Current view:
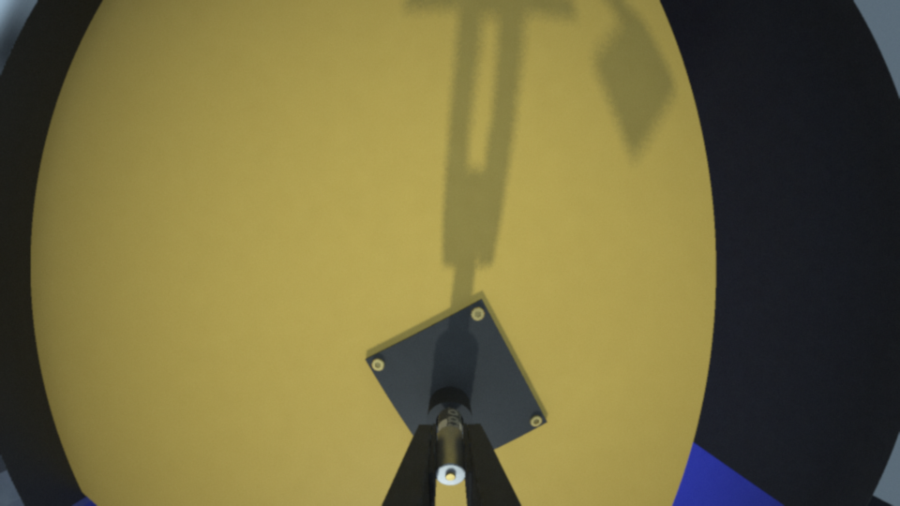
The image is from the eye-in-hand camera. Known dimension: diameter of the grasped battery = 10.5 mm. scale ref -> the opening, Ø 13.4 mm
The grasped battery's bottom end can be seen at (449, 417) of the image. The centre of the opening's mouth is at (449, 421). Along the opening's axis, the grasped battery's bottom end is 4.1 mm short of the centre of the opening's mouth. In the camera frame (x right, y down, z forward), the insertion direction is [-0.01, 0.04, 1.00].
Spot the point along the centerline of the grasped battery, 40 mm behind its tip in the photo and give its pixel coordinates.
(450, 468)
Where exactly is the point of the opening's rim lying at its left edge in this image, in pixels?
(435, 422)
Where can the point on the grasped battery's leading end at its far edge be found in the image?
(450, 425)
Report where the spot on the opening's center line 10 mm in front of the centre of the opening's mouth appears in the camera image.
(449, 431)
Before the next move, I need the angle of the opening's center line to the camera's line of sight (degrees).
28°
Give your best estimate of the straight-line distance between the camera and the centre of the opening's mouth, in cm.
16.2 cm
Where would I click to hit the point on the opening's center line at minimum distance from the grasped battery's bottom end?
(449, 425)
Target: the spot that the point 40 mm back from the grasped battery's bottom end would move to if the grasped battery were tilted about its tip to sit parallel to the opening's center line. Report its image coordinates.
(450, 465)
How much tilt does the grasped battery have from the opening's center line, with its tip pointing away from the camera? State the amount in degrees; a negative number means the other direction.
-2
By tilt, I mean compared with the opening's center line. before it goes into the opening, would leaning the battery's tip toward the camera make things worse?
yes
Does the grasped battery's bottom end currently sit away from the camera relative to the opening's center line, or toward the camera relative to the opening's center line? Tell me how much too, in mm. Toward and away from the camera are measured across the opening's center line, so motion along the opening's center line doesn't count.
toward, 4.9 mm
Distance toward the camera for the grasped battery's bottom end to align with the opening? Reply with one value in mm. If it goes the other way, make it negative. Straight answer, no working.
-4.9
